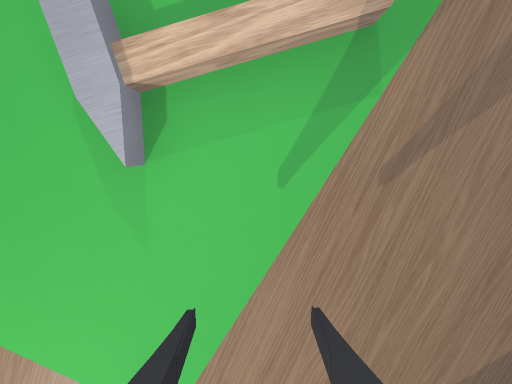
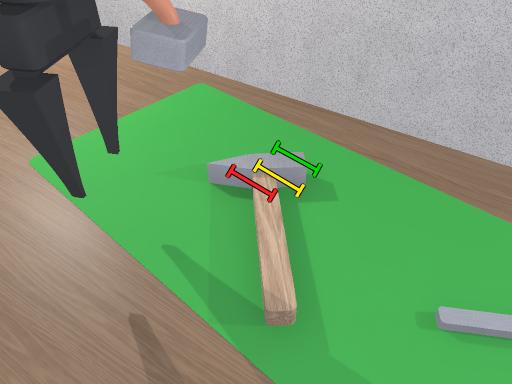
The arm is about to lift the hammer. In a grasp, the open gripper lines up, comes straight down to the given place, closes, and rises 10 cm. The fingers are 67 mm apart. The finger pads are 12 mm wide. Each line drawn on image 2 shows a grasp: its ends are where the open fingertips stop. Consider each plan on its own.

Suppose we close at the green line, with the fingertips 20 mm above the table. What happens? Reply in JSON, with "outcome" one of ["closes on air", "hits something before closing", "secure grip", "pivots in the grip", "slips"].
{"outcome": "slips"}

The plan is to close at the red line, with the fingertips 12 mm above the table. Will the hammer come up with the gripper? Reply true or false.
false
